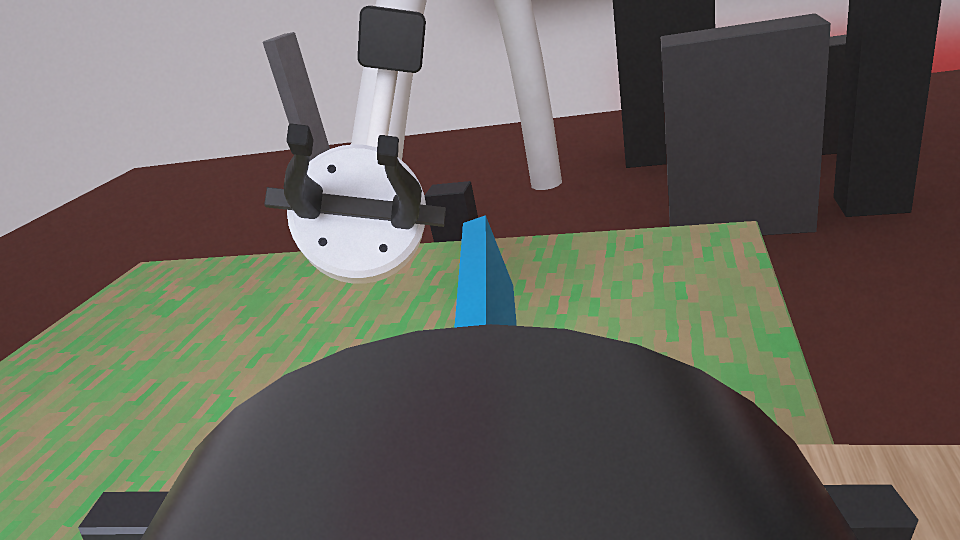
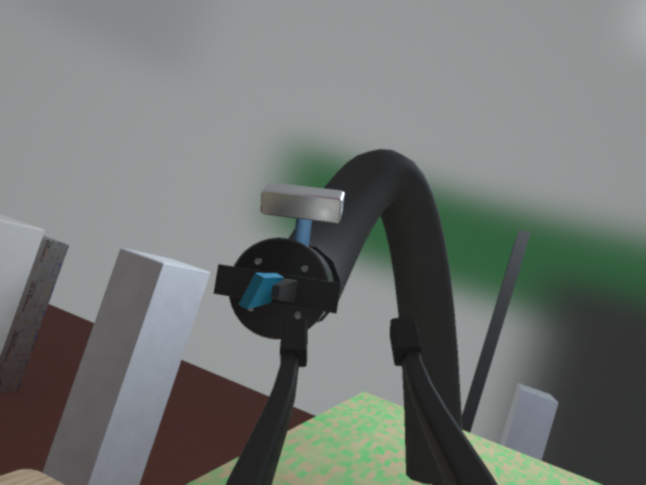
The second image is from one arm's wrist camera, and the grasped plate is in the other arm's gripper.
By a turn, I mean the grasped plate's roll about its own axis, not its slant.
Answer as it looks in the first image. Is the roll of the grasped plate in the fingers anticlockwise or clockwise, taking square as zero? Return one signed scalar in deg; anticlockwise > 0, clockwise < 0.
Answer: 19
